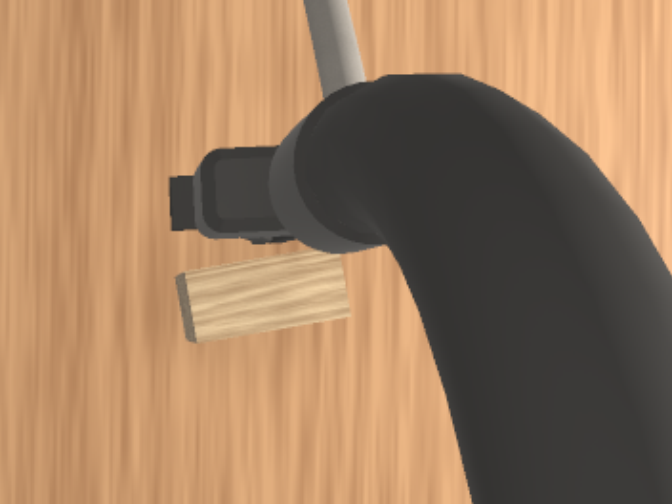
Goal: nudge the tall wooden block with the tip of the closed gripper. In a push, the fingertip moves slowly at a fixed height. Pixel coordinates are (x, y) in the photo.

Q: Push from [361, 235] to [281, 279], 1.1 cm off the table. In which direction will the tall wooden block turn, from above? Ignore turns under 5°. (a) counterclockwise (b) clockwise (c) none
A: c
